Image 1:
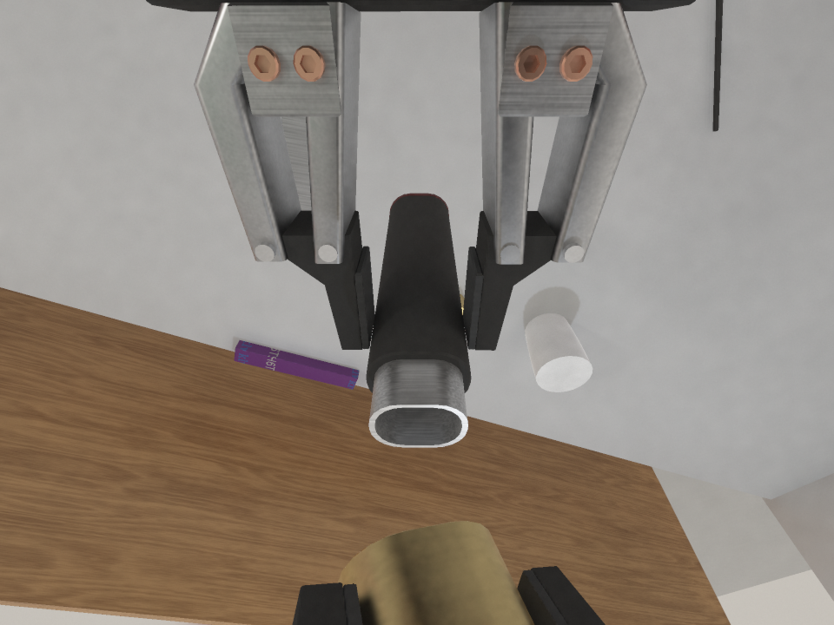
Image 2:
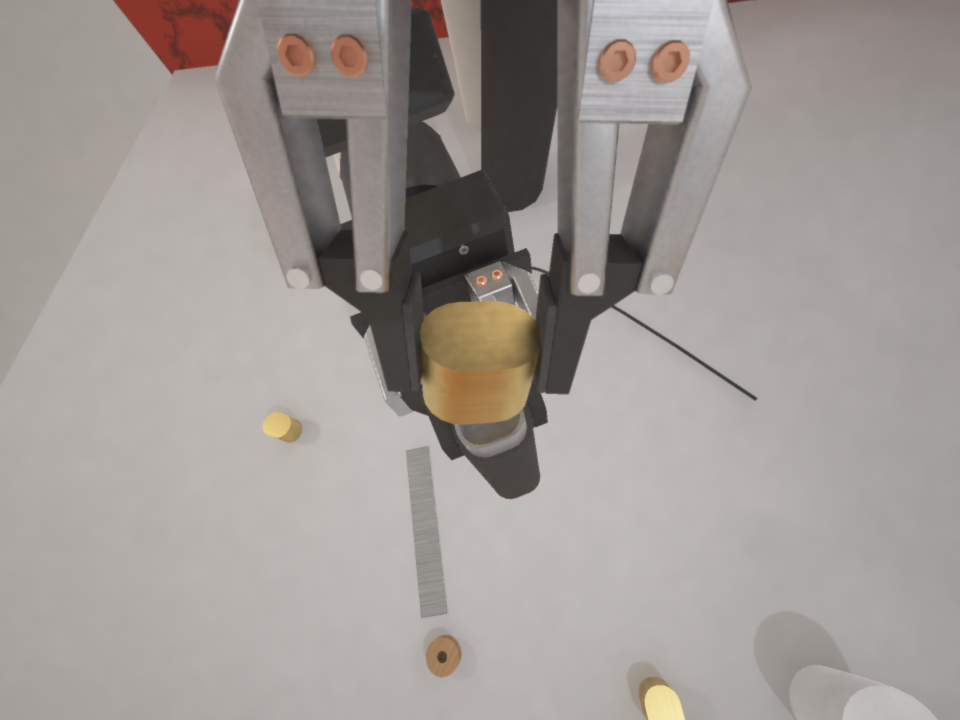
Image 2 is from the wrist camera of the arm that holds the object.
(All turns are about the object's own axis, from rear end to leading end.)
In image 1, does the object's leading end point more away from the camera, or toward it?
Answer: Away

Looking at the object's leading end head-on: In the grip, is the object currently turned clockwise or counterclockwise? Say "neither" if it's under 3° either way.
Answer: Clockwise
